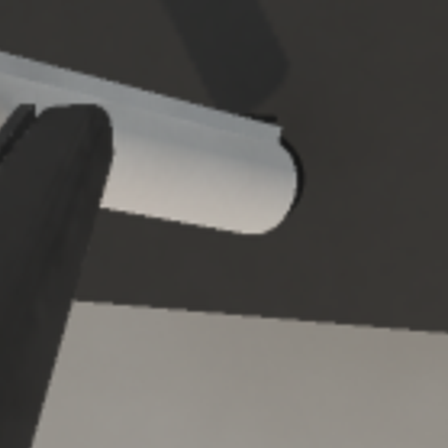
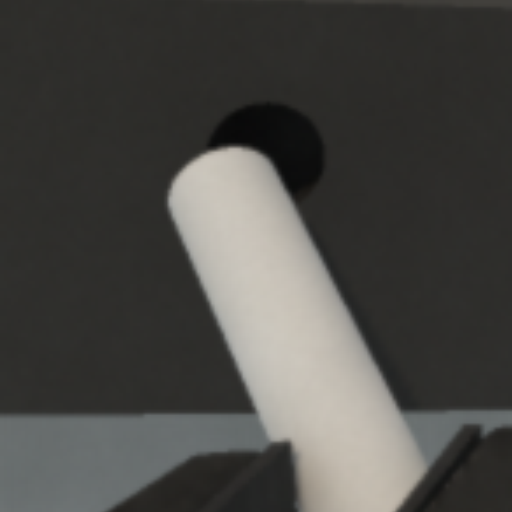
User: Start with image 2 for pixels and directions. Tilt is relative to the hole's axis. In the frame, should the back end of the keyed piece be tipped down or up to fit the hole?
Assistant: up
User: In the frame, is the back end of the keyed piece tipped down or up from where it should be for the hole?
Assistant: down
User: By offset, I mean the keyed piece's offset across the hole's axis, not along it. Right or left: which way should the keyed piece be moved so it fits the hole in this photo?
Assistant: right
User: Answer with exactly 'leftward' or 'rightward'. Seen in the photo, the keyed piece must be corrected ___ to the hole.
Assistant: rightward
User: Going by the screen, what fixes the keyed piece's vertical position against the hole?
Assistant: Bring it higher
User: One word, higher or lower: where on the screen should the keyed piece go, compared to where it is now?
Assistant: higher
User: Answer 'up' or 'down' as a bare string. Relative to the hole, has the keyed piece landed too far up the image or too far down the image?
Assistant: down
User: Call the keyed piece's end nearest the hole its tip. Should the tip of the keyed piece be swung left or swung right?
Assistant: It should be swung right.
